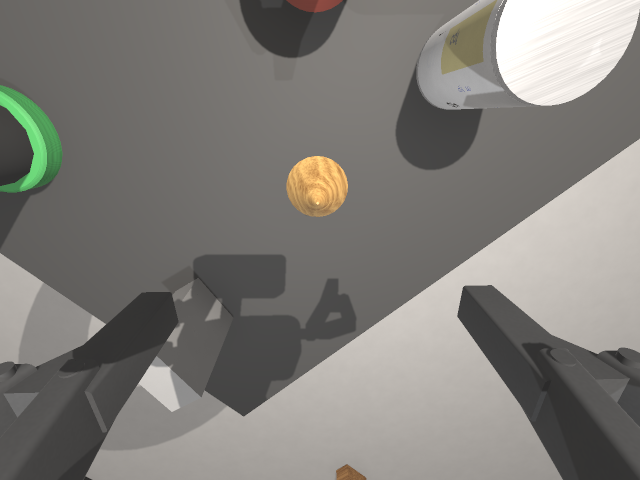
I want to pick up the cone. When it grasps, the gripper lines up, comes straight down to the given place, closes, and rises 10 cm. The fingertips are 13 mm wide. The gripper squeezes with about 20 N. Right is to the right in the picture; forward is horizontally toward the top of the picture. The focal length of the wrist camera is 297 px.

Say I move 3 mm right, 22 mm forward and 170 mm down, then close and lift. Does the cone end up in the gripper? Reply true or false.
false

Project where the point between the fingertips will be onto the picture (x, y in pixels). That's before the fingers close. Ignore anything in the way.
[319, 162]

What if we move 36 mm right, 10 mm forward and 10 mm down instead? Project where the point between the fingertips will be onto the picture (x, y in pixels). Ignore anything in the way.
[419, 263]

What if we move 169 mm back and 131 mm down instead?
[317, 372]
